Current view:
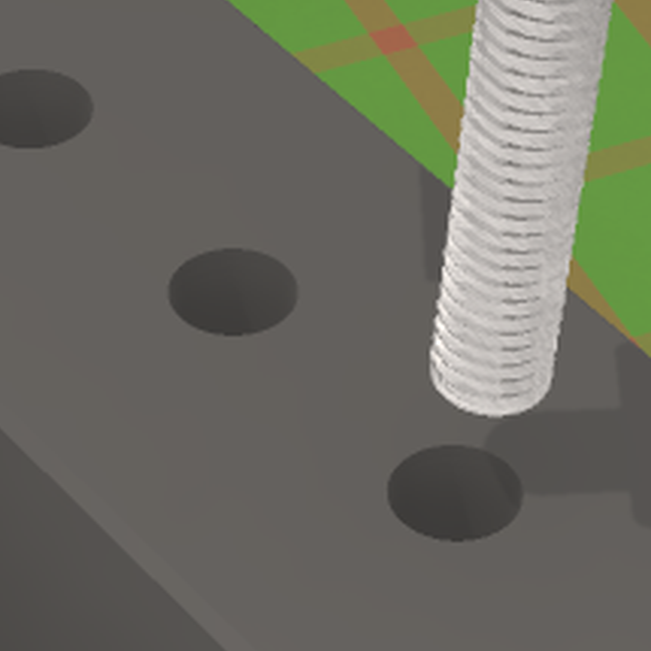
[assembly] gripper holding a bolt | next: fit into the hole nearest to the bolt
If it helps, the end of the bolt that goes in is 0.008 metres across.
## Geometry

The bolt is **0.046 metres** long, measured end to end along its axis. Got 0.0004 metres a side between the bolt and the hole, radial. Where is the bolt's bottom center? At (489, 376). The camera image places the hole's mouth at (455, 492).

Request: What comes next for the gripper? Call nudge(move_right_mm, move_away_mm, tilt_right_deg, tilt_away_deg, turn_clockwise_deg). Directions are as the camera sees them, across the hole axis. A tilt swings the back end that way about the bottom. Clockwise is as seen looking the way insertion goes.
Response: nudge(-1.8, -3.5, -4, 0, 0)
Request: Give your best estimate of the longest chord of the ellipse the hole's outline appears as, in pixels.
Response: 136
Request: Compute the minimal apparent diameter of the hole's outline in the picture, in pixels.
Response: 96
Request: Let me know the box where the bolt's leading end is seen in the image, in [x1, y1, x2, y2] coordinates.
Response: [430, 336, 548, 418]
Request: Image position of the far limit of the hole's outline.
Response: (457, 445)
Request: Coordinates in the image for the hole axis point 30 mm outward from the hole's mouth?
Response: (473, 128)
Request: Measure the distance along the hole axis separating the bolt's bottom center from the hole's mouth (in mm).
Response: 7.1
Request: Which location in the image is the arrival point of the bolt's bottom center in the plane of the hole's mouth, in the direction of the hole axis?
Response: (485, 456)
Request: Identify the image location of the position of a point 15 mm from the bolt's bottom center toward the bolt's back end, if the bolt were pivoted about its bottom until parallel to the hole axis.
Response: (500, 195)
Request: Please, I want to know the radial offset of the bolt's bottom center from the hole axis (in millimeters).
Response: 4.0
